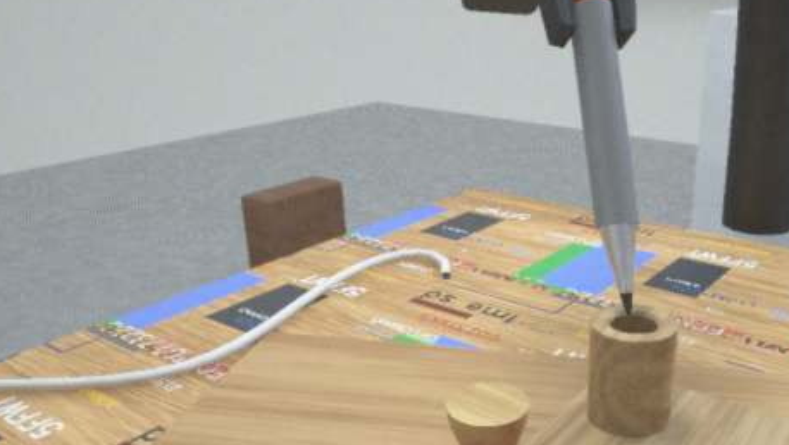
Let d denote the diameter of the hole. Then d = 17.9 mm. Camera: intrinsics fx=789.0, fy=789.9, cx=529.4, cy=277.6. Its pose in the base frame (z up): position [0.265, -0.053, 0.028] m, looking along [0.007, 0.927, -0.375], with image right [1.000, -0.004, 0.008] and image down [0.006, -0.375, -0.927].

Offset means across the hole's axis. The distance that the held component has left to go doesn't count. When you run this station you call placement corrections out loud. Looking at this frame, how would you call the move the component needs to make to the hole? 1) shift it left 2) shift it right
2
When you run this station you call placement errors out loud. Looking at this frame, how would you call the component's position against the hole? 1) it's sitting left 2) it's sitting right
1
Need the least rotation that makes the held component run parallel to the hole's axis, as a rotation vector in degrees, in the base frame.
[26, 7, 0]
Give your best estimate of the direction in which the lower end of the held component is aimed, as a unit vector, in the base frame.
[0.12, -0.44, -0.89]
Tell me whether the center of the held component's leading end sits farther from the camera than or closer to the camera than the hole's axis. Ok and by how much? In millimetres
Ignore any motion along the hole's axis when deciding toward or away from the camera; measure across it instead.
2 mm farther
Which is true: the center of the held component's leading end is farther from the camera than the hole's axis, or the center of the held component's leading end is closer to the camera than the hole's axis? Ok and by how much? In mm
2 mm farther
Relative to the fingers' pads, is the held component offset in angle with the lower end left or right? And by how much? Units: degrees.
4° right
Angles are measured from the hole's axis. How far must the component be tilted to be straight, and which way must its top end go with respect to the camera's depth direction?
25 degrees, top end toward the camera
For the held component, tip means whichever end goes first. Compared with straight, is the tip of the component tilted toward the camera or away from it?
The tip is tilted 25° toward the camera.
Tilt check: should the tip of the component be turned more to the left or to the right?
left
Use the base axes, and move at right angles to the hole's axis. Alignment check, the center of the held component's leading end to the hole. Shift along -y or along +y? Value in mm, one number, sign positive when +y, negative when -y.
-2
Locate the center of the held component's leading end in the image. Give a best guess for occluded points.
(629, 315)
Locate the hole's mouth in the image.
(633, 321)
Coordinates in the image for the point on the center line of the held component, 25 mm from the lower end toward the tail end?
(620, 248)
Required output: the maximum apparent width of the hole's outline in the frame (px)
49
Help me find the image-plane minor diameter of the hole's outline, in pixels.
20
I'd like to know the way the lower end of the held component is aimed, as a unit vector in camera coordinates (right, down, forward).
[0.12, 0.99, -0.07]
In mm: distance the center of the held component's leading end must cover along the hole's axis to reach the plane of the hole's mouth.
1 mm
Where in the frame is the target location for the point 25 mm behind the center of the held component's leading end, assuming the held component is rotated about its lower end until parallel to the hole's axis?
(632, 251)
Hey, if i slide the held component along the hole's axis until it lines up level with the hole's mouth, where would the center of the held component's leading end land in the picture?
(628, 318)
